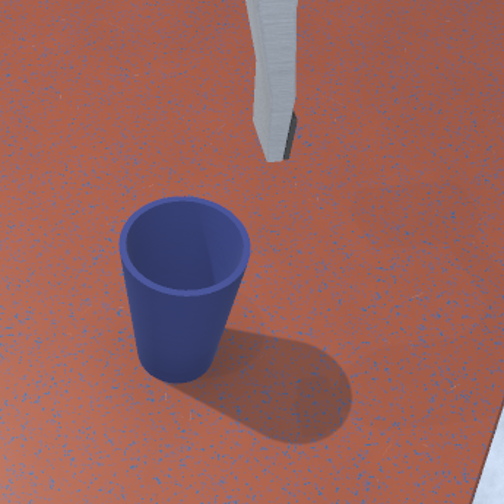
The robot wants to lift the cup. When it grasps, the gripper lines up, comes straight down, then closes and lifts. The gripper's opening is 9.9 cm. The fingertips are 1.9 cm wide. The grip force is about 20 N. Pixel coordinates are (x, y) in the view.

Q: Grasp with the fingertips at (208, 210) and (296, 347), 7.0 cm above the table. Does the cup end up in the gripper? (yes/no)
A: no
